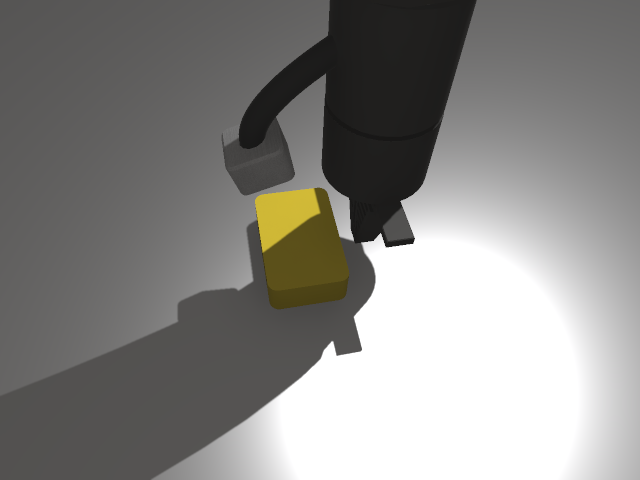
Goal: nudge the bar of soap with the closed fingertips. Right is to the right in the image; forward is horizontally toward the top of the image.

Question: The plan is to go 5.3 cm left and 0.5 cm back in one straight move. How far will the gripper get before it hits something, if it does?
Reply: About 1.2 cm
